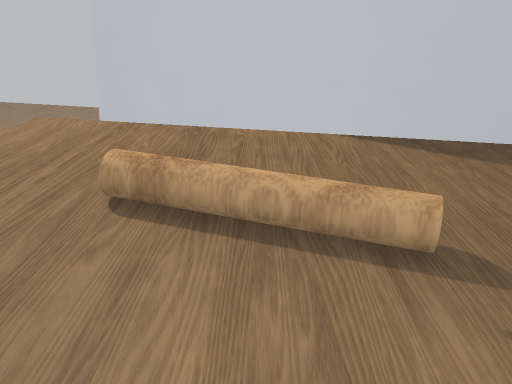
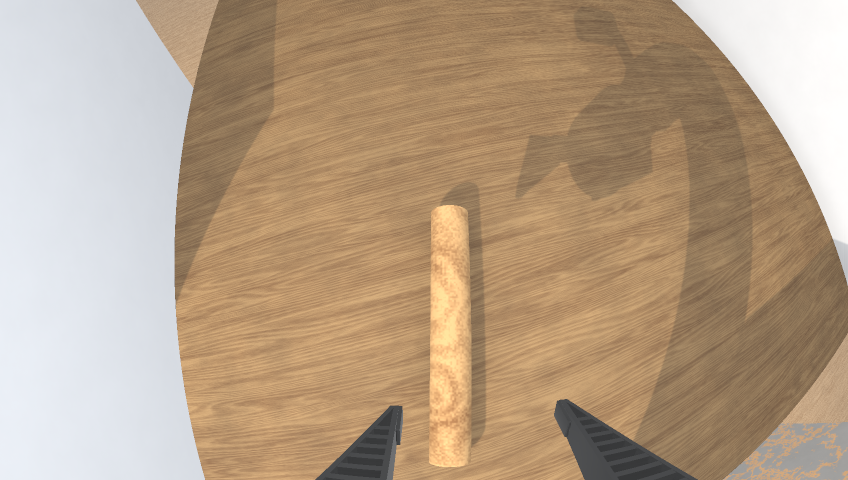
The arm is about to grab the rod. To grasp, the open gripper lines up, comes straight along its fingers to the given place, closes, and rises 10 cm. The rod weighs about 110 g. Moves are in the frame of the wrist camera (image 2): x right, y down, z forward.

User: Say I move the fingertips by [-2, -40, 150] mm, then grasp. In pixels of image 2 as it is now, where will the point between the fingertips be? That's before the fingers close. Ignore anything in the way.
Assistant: [451, 280]

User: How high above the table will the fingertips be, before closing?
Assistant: 22 mm

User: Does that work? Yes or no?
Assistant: Yes
